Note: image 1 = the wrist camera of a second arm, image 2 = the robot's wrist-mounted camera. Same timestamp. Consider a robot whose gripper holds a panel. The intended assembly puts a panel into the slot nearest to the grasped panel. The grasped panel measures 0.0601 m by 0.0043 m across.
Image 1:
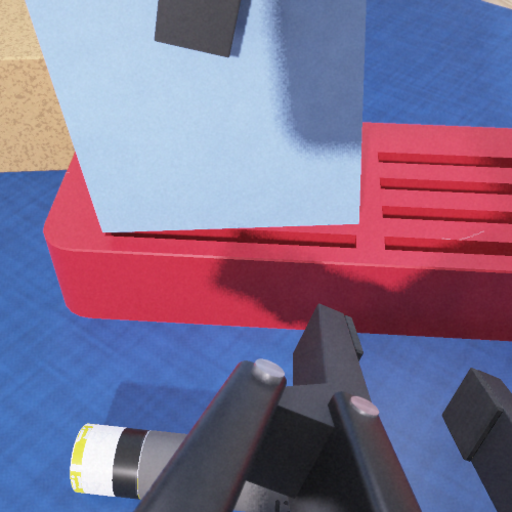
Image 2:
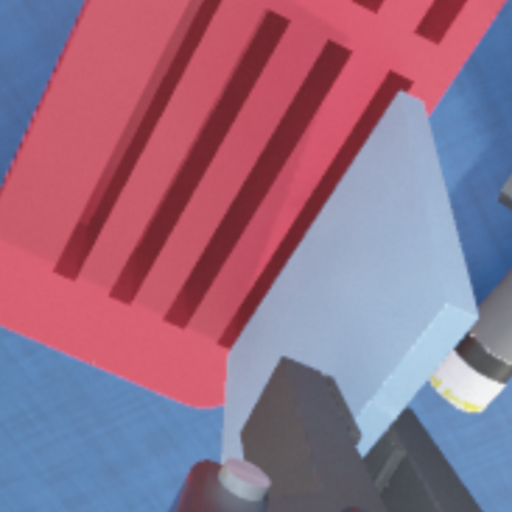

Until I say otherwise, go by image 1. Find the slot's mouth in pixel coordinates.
(230, 235)
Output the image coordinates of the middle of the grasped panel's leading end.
(229, 223)
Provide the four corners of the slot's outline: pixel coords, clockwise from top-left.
(108, 222), (356, 234), (356, 248), (104, 235)
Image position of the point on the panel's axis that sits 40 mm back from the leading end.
(205, 63)
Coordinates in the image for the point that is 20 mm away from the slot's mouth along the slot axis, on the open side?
(228, 167)
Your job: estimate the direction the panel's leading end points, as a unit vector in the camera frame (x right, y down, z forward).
[0.09, 0.67, 0.74]
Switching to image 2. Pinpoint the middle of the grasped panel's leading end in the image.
(316, 239)
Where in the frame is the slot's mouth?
(307, 223)
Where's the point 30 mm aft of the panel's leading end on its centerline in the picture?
(322, 342)
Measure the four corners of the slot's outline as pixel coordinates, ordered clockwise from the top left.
(389, 69), (414, 81), (237, 353), (215, 343)
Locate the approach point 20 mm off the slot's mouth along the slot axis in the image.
(316, 278)
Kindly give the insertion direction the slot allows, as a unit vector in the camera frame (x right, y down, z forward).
[0.09, -0.53, 0.84]
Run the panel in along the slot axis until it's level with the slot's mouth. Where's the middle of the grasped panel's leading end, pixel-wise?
(314, 226)
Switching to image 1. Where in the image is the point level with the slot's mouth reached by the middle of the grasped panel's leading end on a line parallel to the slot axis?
(229, 239)
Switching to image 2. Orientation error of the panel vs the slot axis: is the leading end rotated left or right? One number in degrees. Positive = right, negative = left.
3
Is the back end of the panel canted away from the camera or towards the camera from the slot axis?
Away
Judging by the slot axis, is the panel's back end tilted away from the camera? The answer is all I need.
Yes
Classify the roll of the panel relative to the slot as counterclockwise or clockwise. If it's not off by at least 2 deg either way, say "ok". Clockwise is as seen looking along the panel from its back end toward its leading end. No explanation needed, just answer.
ok
